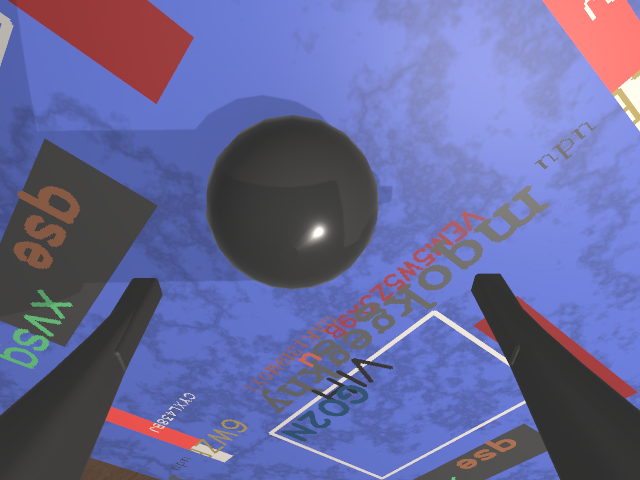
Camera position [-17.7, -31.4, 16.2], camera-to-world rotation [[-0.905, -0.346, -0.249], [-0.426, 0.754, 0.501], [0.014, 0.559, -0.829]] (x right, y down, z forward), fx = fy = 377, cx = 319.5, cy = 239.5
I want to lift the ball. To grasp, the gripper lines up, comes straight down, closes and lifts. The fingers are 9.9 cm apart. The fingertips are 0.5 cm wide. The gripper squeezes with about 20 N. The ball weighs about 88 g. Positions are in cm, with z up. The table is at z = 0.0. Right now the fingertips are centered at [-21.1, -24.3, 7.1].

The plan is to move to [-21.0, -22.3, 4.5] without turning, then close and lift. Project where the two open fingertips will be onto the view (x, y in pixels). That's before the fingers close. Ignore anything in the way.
[170, 278] and [416, 274]

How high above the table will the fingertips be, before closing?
4.5 cm

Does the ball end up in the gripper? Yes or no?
No

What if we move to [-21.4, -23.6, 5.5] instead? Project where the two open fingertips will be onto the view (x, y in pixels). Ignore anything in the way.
[179, 273] and [452, 270]

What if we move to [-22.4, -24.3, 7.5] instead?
[199, 310] and [511, 305]

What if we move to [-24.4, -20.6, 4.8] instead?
[235, 334] and [462, 331]

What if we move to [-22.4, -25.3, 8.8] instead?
[194, 319] and [553, 313]

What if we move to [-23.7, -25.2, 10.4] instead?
[229, 382] and [624, 376]

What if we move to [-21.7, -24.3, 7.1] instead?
[179, 292] and [487, 288]

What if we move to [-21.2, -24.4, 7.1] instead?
[164, 284] and [477, 280]
